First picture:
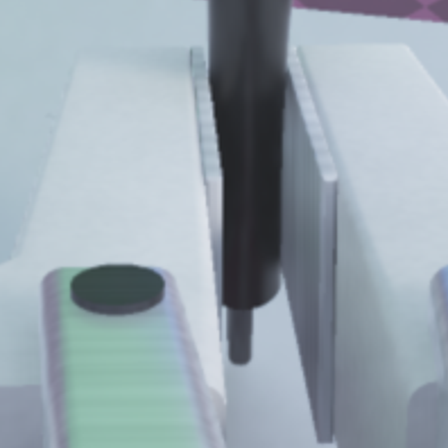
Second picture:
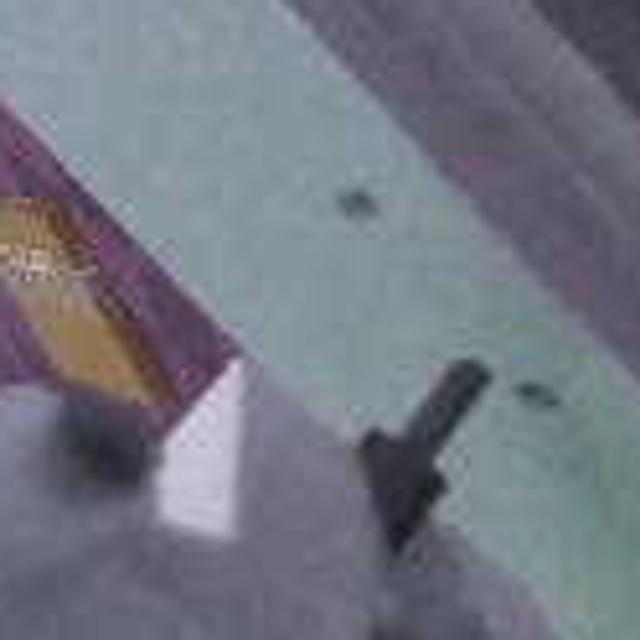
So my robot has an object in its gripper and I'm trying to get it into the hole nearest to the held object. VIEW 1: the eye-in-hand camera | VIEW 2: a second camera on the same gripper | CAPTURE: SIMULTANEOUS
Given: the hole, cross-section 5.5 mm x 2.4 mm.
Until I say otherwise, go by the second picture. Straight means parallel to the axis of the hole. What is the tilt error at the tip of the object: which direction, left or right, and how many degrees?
Left, 4°

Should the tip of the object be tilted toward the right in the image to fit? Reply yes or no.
yes

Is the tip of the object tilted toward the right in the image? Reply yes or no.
no

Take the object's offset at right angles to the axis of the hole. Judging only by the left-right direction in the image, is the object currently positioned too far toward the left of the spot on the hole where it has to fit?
Yes

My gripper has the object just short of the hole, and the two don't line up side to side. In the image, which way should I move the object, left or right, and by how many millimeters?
Right, 4.5 mm

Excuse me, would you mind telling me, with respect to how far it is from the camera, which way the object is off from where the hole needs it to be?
Too near the camera

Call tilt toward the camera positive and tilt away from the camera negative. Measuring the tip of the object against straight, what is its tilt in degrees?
+7°
